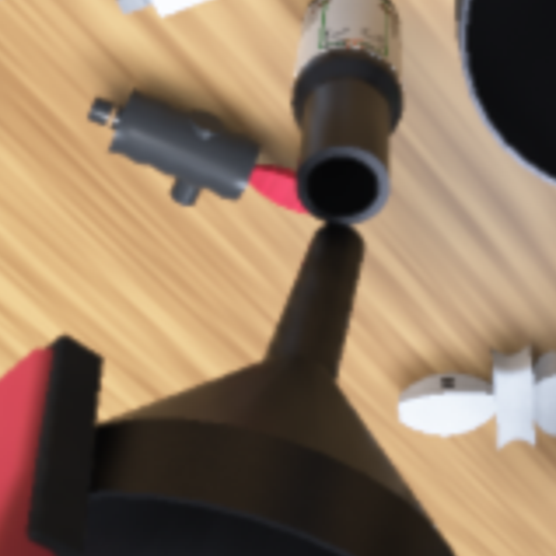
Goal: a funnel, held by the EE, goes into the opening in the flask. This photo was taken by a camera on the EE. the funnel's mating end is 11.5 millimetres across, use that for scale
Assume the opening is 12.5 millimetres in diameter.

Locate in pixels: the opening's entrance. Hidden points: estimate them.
x=342, y=187

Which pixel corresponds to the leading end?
x=338, y=244

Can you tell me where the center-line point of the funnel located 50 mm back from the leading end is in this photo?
x=268, y=473

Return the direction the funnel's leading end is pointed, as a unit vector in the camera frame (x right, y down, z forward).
[0.21, -0.62, 0.76]

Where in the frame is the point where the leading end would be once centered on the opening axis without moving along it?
x=341, y=207

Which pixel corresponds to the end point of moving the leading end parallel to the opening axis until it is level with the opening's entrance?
x=339, y=224

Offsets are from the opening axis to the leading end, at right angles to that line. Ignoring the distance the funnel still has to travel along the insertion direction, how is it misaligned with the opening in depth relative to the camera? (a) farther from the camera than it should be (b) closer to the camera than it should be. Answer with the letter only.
a

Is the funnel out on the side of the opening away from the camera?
Yes

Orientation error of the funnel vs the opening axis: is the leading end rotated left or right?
right

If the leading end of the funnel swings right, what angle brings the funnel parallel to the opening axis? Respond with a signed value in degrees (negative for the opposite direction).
-8
